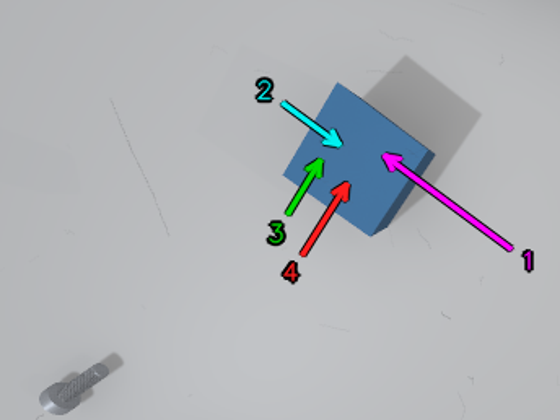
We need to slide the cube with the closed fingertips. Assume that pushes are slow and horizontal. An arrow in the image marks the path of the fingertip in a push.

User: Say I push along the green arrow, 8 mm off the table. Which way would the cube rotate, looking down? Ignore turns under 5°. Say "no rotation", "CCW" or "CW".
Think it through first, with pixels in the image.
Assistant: The push goes from [288, 213] to [319, 161].
In the image, it goes mostly up.
The center of mass is at [365, 164]. Projected to the push's height, it's at [371, 164].
The push's line passes left of the center of mass.
Pushing up, left of the center of mass, turns it clockwise.
Answer: CW
